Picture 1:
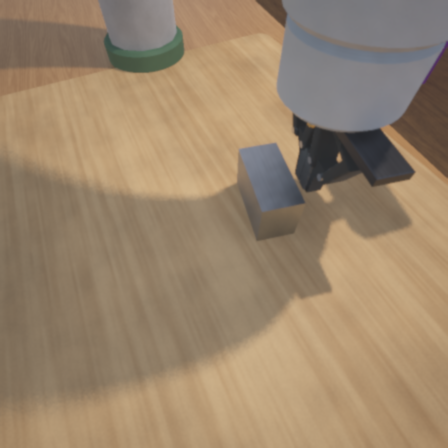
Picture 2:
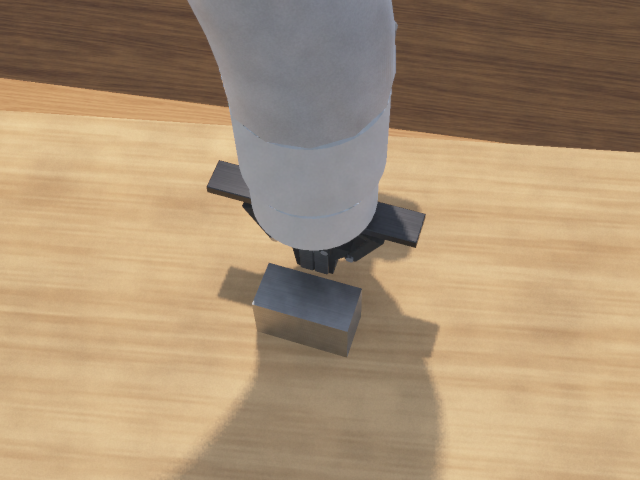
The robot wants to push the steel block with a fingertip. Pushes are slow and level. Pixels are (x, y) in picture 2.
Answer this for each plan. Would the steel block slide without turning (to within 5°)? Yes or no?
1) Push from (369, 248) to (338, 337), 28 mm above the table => No
